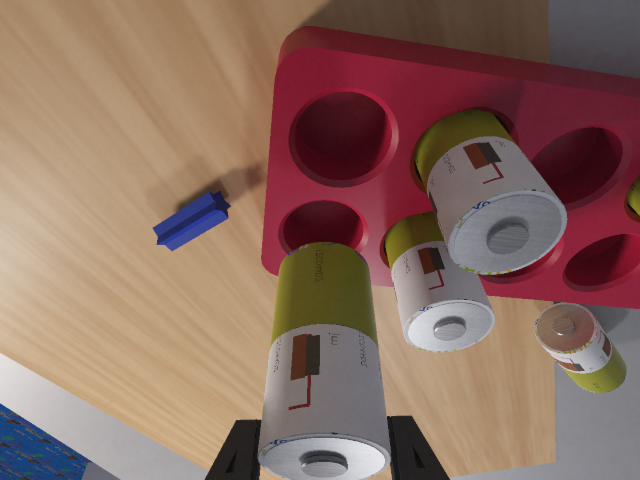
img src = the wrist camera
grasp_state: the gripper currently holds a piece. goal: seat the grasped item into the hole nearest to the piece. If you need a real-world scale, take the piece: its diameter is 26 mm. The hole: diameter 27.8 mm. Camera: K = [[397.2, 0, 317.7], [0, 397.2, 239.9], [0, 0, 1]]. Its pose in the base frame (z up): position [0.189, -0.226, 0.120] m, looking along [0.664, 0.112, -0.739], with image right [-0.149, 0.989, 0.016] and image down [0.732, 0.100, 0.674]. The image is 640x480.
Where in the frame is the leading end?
(324, 274)
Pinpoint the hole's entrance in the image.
(323, 235)
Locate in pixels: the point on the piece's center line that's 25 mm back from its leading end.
(324, 350)
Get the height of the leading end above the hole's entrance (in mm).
23.7
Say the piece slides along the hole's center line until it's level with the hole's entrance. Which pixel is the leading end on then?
(322, 221)
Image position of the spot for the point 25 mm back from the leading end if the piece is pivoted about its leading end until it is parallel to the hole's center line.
(327, 350)
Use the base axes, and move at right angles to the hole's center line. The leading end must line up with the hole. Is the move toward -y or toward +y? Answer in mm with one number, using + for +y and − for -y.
1.4
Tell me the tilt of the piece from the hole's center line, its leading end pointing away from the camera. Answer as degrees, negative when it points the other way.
1
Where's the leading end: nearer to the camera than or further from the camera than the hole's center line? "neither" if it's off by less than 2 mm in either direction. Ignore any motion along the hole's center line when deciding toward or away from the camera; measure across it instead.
nearer
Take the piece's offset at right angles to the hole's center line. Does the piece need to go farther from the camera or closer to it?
Farther from the camera, by 6.2 mm.
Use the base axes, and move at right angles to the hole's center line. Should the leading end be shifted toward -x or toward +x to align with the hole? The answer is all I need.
+x
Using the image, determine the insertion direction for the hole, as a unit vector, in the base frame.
[0.00, 0.00, -1.00]
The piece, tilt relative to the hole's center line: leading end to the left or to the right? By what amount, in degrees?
2 degrees right
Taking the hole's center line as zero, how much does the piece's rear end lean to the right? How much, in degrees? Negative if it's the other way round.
-2
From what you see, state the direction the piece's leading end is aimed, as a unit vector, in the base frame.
[0.00, 0.03, -1.00]
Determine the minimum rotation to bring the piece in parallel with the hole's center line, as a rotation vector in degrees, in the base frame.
[-2, 0, 0]
